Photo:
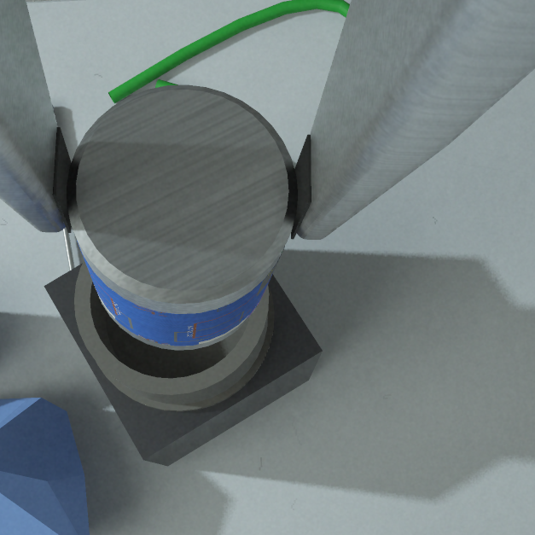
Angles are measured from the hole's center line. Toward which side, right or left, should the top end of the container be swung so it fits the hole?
left

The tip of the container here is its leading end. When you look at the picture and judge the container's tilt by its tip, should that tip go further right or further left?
The tip should go further right.

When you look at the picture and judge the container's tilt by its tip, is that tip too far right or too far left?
The tip is too far left.

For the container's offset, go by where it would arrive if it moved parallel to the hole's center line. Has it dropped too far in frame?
No

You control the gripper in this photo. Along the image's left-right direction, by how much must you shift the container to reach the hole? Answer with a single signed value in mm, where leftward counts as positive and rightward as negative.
+5.5 mm

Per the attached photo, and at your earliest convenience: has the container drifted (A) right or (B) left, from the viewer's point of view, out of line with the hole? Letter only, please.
A
